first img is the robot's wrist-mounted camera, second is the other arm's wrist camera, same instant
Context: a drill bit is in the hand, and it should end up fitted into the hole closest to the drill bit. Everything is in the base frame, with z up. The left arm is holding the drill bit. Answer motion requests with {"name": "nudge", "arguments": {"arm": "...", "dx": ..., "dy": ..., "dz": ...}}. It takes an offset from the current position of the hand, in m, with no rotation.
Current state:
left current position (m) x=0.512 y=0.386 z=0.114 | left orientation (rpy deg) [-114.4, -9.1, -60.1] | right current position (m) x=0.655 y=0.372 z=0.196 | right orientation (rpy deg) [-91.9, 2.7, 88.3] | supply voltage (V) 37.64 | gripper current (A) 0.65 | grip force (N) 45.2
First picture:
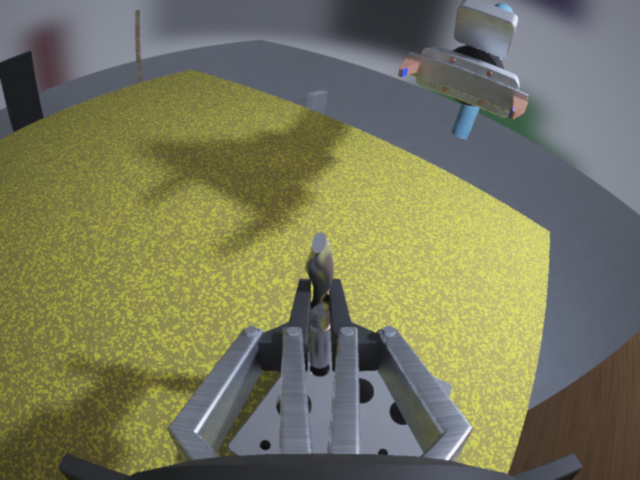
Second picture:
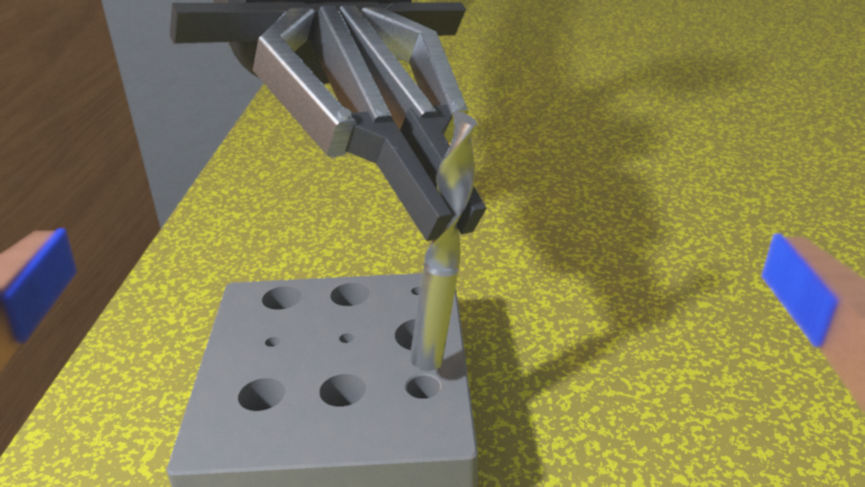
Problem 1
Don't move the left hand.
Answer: {"name": "nudge", "arguments": {"arm": "left", "dx": 0.000, "dy": 0.000, "dz": 0.000}}
